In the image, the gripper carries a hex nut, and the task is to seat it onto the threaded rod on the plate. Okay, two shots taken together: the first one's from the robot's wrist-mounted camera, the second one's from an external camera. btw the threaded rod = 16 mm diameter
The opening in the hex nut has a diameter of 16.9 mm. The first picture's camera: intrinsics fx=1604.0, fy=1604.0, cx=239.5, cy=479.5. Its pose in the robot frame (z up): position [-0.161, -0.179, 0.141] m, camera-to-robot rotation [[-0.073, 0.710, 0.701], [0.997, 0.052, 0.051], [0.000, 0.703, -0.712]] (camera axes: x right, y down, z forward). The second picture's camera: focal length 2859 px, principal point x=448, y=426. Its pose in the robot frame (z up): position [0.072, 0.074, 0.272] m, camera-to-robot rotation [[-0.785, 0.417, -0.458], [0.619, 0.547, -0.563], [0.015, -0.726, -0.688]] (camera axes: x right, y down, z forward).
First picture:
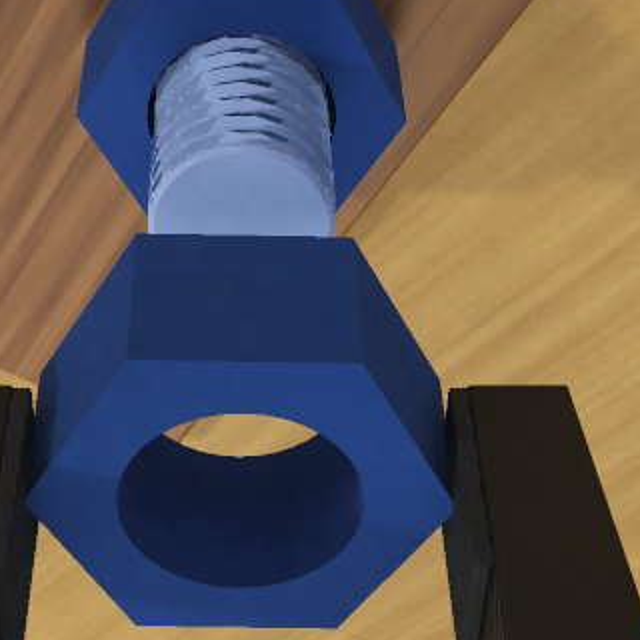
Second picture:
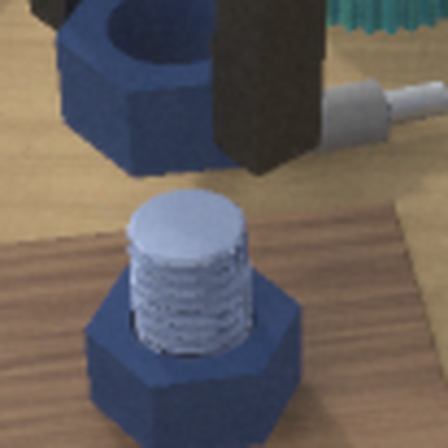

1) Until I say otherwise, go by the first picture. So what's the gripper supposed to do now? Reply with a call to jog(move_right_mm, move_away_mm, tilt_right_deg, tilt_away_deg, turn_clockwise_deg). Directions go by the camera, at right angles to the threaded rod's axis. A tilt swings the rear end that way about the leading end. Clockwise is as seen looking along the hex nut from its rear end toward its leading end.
jog(0.1, 0.0, 0, 0, 0)
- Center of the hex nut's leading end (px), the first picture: x=240, y=374
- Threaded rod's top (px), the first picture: x=241, y=228
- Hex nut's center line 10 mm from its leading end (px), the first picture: x=240, y=468
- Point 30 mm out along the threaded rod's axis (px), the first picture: x=242, y=485
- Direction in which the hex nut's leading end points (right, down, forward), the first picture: [0.00, -0.70, 0.71]
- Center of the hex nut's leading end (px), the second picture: x=179, y=112
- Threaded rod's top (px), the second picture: x=187, y=223
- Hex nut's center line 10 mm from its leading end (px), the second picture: x=175, y=48
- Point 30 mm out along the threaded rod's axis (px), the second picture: x=175, y=38
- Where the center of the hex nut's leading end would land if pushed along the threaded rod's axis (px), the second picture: x=186, y=223
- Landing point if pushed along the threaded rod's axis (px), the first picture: x=240, y=228
